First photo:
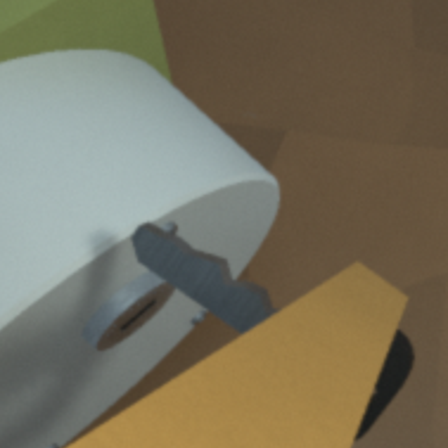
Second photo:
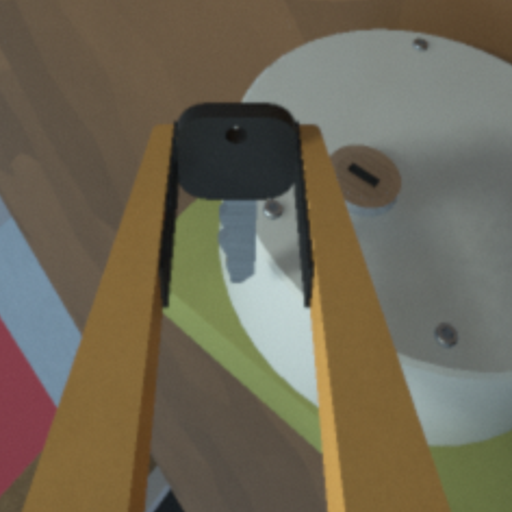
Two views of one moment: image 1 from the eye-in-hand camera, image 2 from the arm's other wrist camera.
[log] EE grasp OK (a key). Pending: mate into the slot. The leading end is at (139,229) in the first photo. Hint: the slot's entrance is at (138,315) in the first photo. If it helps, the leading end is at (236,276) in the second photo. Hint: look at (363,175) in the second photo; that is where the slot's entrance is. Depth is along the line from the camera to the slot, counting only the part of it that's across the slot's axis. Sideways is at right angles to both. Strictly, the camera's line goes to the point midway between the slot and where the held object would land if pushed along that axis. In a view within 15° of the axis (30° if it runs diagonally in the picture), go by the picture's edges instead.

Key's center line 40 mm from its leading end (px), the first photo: (346,374)
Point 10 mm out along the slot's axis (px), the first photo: (174,348)
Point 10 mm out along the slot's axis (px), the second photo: (372,149)
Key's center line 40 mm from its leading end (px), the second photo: (236,143)
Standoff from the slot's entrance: 0.4 mm
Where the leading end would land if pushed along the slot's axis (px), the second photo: (236,277)
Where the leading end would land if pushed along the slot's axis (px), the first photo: (137,227)

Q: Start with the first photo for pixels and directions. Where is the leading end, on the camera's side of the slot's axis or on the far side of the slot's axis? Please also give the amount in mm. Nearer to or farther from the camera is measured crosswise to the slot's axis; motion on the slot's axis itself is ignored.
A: Camera's side, 41.2 mm

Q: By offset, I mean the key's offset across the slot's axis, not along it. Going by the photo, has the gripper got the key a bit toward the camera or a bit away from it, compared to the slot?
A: A bit toward the camera, 41.2 mm.

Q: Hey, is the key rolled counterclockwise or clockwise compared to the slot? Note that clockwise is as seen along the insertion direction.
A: Counterclockwise

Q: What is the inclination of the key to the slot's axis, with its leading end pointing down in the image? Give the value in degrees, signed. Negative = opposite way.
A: 7.0

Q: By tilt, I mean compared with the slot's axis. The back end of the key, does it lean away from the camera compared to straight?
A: Yes

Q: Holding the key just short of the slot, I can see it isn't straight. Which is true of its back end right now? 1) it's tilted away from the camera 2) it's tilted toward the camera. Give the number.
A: 1

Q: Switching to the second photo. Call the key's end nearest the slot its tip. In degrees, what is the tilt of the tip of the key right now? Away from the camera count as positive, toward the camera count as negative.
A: -3.9°

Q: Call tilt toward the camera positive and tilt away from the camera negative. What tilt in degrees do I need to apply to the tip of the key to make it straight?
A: -3.9°
